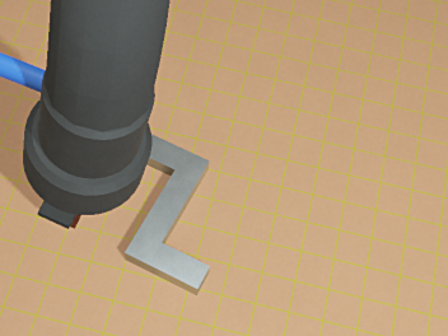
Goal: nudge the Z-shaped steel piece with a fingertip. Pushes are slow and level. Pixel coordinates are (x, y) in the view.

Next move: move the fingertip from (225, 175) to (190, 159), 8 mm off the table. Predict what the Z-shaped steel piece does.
It slides, and turns counterclockwise by about 15° (seen from above).
